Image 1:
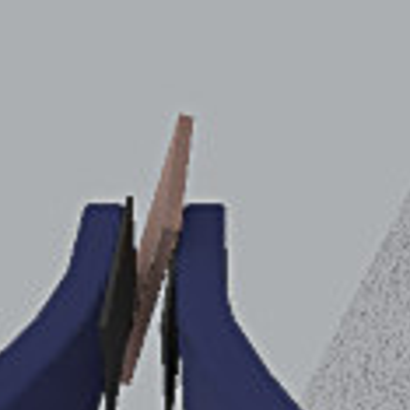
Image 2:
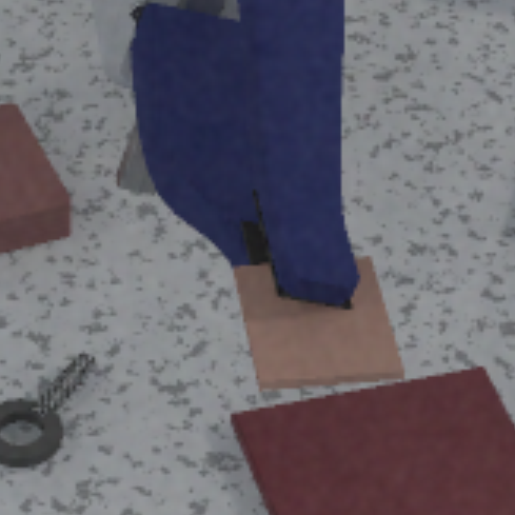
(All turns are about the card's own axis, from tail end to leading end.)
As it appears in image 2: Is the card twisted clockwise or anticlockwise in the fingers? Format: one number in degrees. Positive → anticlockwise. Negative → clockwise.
17.8
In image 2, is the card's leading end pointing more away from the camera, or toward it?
toward
